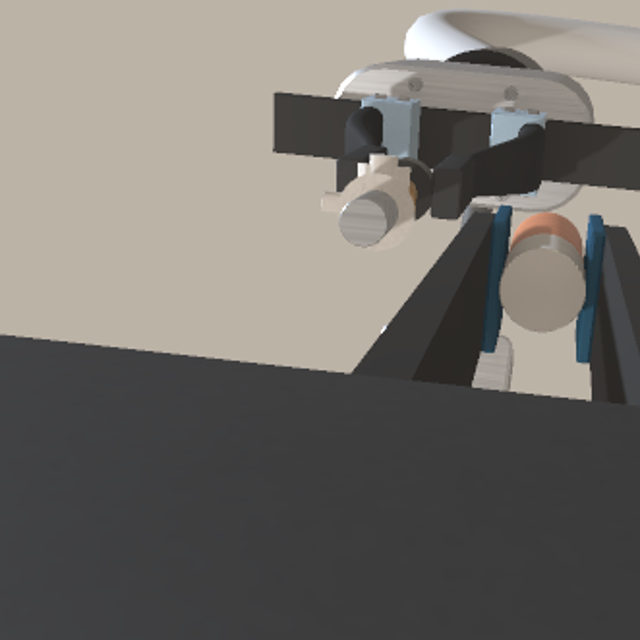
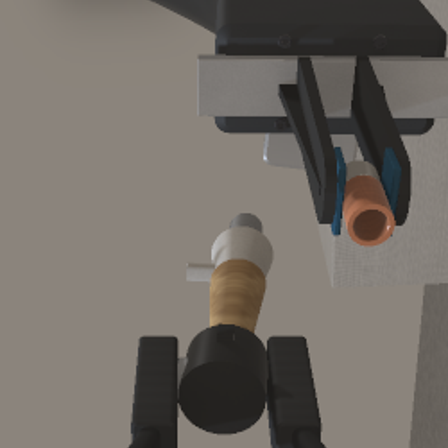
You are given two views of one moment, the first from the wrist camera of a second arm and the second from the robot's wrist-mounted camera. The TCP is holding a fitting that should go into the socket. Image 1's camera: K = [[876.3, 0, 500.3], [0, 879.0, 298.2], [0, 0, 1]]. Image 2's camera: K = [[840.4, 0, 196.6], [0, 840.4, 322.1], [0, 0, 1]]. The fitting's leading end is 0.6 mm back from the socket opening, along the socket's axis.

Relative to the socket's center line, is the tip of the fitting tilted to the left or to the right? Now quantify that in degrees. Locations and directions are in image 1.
4.7° right

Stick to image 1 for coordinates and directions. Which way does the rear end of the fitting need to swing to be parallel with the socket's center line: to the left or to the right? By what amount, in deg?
4.7° right

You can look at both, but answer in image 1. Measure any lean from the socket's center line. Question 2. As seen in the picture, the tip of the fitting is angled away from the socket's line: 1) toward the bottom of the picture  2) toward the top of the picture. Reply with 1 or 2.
2

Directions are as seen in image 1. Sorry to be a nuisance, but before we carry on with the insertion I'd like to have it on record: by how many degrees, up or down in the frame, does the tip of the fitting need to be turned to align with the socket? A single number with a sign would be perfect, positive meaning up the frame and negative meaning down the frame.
-3.9°

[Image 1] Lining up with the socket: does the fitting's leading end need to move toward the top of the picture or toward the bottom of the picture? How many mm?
3.8 mm down

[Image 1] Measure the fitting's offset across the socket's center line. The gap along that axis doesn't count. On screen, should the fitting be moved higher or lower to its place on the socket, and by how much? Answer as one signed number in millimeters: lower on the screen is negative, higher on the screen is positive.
-3.8 mm
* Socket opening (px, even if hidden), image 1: (547, 247)
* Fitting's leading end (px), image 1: (363, 222)
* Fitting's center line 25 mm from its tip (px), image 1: (381, 208)
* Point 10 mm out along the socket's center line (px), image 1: (548, 236)
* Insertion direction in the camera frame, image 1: [-0.07, 0.27, -0.96]
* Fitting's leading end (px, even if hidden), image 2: (246, 227)
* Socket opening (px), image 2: (371, 225)
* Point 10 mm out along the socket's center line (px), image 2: (376, 243)
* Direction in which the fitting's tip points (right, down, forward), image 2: [0.11, -0.48, 0.87]
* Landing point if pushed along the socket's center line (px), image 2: (246, 226)
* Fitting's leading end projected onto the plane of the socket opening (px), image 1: (362, 223)

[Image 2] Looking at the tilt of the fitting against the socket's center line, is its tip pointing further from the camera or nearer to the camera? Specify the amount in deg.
5.2° further

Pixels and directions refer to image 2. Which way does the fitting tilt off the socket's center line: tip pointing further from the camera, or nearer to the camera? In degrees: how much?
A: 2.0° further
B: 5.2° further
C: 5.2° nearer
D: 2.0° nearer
B
